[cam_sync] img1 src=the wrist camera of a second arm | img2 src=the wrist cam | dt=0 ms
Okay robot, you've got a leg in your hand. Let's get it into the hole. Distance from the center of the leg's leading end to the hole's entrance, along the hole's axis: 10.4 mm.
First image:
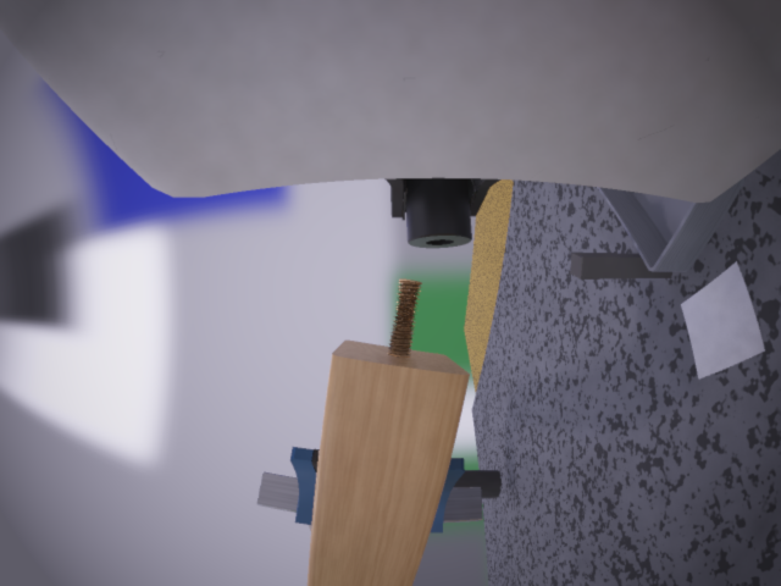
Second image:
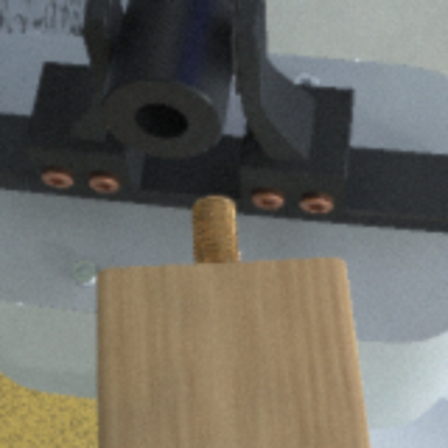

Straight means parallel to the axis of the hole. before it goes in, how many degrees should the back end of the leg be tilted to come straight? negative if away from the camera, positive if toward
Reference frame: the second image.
-2°
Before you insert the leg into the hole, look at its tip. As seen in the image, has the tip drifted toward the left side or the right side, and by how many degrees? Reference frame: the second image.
The left side, 11 degrees
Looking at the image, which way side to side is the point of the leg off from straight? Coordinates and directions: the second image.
Left
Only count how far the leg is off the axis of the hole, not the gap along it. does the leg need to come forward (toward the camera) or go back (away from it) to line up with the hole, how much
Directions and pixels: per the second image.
forward, 3.3 mm
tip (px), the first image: [410, 280]
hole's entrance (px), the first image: [439, 242]
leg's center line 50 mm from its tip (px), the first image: [378, 468]
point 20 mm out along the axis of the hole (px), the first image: [443, 318]
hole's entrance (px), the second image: [161, 121]
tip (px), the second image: [213, 208]
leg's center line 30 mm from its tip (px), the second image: [227, 408]
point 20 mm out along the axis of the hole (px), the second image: [135, 241]
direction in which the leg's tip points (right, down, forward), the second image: [-0.09, -0.74, 0.67]
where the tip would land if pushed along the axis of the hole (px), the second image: [223, 147]
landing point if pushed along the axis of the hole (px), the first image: [409, 239]
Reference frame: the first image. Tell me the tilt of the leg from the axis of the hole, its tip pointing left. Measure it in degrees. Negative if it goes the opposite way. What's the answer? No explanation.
-11
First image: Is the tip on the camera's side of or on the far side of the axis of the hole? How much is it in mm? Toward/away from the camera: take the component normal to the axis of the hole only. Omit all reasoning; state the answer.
camera's side, 5.7 mm
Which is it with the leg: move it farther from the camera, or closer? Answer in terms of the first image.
Move it farther from the camera, 5.7 mm.
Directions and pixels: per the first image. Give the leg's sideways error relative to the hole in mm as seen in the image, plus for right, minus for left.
-7.9 mm
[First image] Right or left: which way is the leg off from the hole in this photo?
It's off to the left.
